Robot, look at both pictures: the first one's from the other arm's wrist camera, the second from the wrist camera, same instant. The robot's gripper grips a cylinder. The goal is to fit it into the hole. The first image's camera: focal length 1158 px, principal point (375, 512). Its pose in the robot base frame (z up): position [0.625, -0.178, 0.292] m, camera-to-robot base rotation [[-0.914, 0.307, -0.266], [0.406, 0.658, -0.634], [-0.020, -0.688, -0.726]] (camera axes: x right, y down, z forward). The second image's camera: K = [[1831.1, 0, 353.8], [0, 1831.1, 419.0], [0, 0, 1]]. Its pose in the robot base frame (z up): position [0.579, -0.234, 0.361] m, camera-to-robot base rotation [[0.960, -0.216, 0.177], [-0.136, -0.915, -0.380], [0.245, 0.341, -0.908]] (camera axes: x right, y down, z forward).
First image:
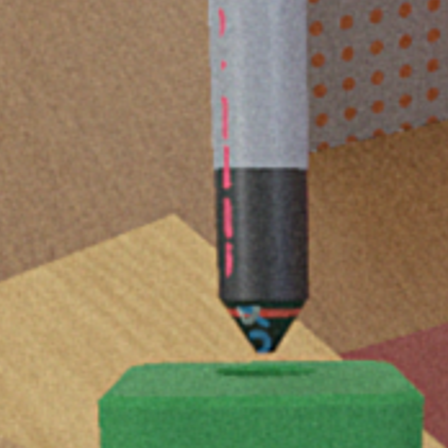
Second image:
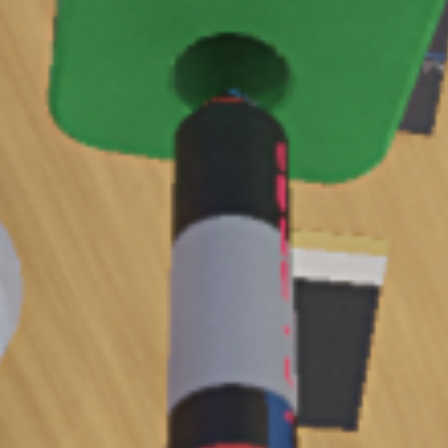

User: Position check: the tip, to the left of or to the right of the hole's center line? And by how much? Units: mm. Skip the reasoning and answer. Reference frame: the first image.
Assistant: 0.0 mm
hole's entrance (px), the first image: (265, 371)
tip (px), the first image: (265, 352)
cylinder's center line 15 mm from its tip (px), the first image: (261, 192)
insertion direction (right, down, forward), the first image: [0.00, 0.97, 0.23]
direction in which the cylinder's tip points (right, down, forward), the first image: [0.00, 0.97, 0.23]
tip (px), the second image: (230, 97)
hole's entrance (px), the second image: (230, 82)
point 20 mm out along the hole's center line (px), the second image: (231, 270)
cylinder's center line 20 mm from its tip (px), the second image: (231, 289)
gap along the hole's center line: 1.8 mm
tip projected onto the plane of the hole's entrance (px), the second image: (230, 82)
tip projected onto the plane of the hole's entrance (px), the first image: (265, 371)
